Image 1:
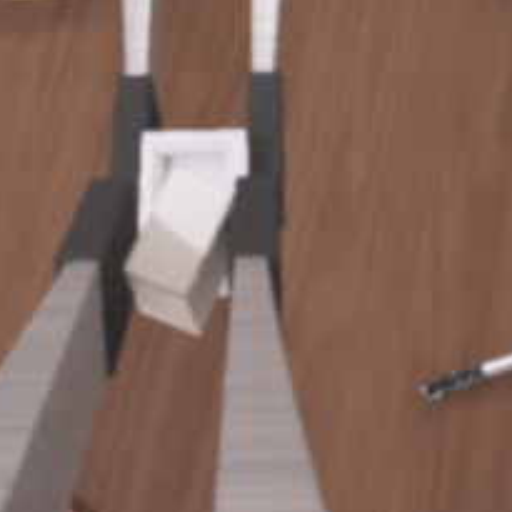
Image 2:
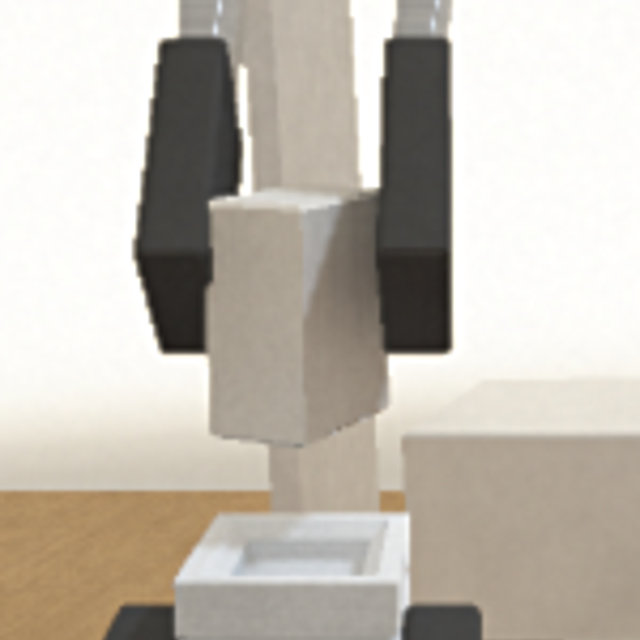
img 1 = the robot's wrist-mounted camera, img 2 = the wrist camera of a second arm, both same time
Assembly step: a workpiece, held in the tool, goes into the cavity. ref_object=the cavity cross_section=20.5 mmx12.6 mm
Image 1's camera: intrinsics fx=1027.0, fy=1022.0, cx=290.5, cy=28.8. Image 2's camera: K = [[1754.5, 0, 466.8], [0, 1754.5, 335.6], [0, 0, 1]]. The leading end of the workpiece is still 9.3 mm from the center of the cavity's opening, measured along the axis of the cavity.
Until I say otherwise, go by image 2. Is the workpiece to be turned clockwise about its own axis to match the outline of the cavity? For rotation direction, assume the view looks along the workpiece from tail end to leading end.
no
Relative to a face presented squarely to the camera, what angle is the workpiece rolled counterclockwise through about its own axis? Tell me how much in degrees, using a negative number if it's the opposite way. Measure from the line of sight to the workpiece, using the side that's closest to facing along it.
-29.4
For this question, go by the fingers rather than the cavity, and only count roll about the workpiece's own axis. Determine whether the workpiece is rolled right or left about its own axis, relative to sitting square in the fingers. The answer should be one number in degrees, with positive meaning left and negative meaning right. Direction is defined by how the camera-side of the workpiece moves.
24.0
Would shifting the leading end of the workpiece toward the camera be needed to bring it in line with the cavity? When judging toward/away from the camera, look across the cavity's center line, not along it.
yes
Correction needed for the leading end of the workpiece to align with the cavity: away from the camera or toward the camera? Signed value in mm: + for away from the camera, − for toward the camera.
-16.3
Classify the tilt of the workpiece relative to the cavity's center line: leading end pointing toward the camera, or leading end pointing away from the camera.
away
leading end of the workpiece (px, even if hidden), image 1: x=194, y=274
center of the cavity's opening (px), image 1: x=193, y=200
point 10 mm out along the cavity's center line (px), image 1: x=188, y=185
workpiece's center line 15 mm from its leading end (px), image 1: x=185, y=248
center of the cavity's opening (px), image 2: x=300, y=545
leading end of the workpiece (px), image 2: x=302, y=424
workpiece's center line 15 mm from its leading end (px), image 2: x=300, y=284
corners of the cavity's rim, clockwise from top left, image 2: x=249, y=522, x=371, y=522, x=358, y=571, x=221, y=571
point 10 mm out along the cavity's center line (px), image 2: x=299, y=444
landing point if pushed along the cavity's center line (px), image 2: x=303, y=509
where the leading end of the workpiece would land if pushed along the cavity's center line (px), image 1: x=198, y=285
